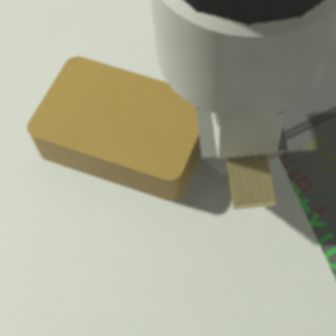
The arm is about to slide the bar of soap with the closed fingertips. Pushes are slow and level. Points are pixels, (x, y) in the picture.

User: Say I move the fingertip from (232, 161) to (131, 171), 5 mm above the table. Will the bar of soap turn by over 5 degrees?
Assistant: Yes.
